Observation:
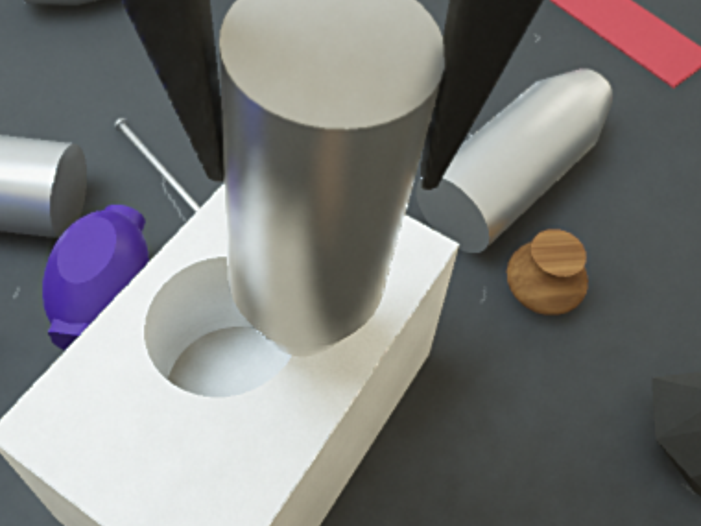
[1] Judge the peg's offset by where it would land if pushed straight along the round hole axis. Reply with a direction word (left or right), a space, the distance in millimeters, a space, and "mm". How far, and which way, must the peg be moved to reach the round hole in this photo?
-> left 17.5 mm

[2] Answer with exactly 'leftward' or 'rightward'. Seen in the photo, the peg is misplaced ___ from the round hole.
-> rightward

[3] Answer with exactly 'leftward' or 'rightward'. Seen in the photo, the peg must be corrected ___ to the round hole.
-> leftward

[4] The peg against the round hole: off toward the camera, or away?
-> toward the camera

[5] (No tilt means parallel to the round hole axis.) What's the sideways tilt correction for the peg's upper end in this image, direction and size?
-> Left, 3°
